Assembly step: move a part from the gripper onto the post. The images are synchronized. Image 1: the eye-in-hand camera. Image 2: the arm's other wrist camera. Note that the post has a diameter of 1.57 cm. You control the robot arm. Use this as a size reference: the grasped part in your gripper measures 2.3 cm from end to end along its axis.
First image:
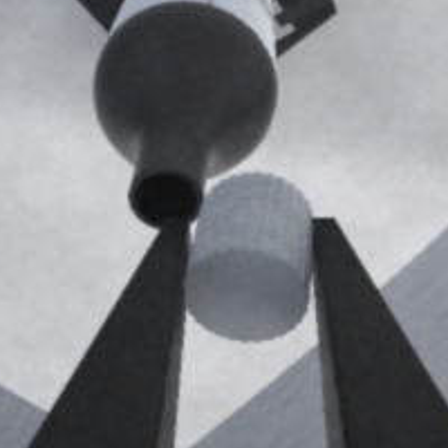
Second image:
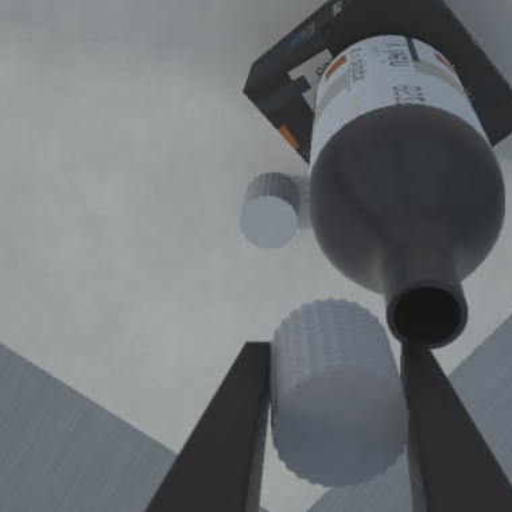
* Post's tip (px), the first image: [165, 200]
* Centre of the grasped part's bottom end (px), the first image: [256, 218]
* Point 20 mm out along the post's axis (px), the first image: [155, 257]
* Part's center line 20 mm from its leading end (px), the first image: [246, 286]
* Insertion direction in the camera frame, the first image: [0.00, -0.37, 0.93]
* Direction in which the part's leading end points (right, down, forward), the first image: [0.09, -0.42, 0.90]
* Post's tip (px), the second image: [427, 316]
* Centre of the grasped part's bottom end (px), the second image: [329, 352]
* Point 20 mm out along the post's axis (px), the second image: [439, 379]
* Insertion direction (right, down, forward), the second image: [0.00, -0.37, 0.93]
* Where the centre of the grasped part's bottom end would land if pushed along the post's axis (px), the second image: [329, 324]
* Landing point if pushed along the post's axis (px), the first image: [256, 193]
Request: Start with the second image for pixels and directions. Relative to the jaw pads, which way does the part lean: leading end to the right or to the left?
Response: Left
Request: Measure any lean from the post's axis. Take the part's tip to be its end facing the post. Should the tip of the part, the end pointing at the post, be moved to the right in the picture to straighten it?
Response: Yes
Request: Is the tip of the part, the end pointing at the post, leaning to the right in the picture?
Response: No
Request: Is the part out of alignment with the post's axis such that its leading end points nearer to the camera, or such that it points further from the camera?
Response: Further
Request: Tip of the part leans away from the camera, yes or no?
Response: Yes
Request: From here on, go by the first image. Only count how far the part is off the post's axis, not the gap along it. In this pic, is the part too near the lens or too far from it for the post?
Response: Too near
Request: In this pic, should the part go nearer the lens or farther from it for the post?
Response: Farther
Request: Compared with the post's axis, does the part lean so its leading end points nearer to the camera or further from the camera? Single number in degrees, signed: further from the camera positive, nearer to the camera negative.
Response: -4
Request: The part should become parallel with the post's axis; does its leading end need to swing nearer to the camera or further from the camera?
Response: Further
